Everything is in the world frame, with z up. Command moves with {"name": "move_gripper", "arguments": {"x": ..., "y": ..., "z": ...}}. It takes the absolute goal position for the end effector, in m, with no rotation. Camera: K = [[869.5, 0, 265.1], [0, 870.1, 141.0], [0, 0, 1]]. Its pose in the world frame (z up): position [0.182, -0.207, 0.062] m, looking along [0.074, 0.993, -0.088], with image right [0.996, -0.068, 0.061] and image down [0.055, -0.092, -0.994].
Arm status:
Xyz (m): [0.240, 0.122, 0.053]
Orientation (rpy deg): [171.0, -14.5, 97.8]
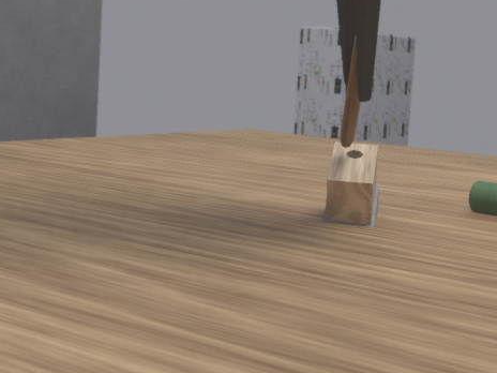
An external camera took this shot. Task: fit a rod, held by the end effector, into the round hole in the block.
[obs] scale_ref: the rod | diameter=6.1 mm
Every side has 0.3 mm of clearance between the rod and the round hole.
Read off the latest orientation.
[171.0, -14.5, 97.8]
